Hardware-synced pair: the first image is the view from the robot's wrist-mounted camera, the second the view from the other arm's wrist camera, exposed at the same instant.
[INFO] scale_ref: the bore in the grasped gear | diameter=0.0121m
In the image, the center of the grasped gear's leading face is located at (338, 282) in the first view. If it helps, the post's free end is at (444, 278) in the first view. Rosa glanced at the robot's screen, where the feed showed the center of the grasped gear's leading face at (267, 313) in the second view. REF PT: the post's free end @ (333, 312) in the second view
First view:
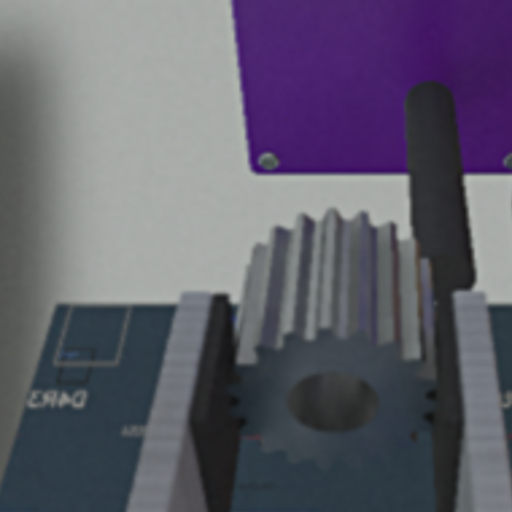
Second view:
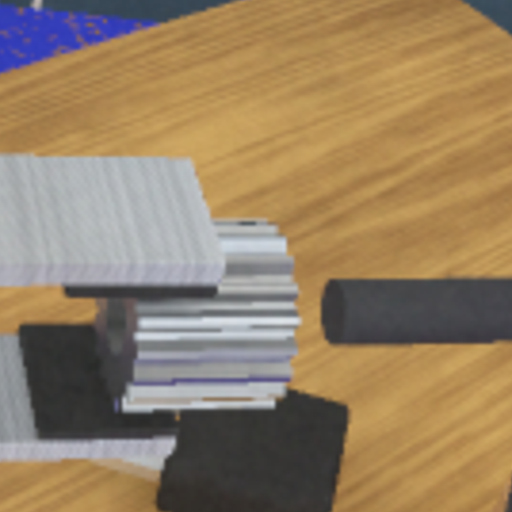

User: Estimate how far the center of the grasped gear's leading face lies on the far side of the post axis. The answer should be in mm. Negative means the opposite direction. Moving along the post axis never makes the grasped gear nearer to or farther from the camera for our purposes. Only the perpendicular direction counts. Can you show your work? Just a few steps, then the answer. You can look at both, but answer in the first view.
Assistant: The first view: leading end at (338, 282), post at (444, 278)
The second view: leading end at (267, 313), post at (333, 312)
Let g be the gap along the axis, d the offset away from the first view's camera, and s the offset to the right in the first view
s ≈ -17.6 mm
In the first view it looks -0.9 mm out along the axis: 0.67 g + 0.74 d + 0.06 s = -0.9
In the second view it looks 10.0 mm out along the axis: 0.93 g + 0.28 d + 0.25 s = 10.0
Solving: g = 21.2 mm, d = -19.0 mm
Final answer: -19.0

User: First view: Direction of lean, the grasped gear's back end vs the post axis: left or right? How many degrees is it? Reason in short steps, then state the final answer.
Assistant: Leading end at (338, 282)
20 mm back along its center line: (334, 382)
If it were straight, that would be at (334, 382)
The difference has a component of 0.0 px left
At about 7.45 px/mm, that's 0.0 / 7.45 = 0.0 mm
Its back end leans asin(0.0 / 20) = 0° that way
Final answer: 0°

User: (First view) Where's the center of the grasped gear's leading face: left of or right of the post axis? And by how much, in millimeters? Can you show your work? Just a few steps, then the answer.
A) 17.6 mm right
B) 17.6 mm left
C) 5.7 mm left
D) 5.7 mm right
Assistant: Leading end at (338, 282), post at (444, 278)
Gap along the axis ≈ 21.3 mm
Pushed straight on, it lands at (342, 197)
Its miss has a component of 99.7 px left
Scale that way ≈ 5.68 px/mm
Offset = 99.7 / 5.68 = 17.6 mm
Final answer: B
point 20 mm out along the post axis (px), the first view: (452, 359)
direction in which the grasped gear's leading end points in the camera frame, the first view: [0.00, -0.64, 0.77]
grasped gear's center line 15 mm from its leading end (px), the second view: (171, 315)
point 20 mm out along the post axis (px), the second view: (222, 313)
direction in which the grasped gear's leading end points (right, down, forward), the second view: [0.97, -0.01, 0.26]
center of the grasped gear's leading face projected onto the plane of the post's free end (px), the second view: (395, 312)
